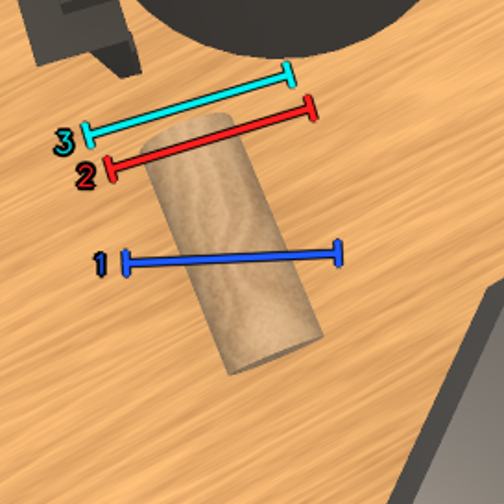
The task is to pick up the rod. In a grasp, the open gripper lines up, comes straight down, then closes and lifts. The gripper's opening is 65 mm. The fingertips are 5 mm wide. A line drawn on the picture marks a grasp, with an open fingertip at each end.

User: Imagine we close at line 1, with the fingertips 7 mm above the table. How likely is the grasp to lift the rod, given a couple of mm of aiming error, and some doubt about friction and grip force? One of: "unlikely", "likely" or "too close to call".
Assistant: likely
